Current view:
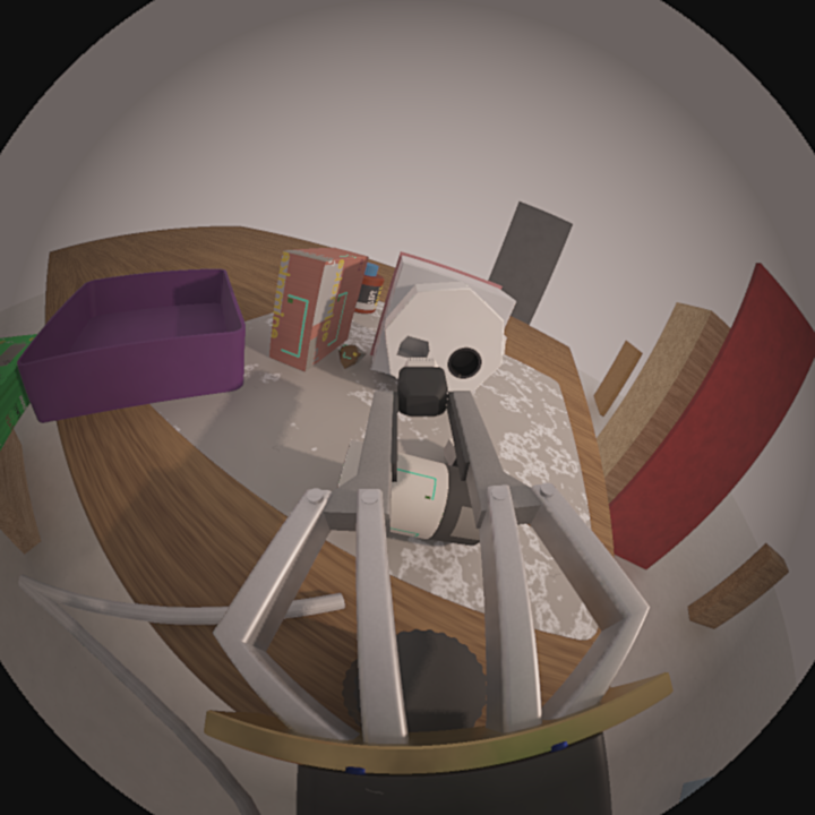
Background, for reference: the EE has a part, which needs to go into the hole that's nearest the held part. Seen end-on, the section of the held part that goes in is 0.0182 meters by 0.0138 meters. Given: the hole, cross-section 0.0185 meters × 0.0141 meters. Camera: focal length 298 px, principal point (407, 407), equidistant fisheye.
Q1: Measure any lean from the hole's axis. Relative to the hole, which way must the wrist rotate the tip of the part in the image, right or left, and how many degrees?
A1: Left, 2 degrees
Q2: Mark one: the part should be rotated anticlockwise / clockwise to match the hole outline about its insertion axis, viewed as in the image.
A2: clockwise
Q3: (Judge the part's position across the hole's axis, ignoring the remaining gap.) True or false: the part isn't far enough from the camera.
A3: True
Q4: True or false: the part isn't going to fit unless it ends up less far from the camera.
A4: False
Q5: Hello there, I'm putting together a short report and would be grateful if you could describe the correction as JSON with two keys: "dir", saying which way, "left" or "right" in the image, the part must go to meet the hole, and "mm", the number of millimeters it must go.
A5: {"dir": "left", "mm": 2.2}
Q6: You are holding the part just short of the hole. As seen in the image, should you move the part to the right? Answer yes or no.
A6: No
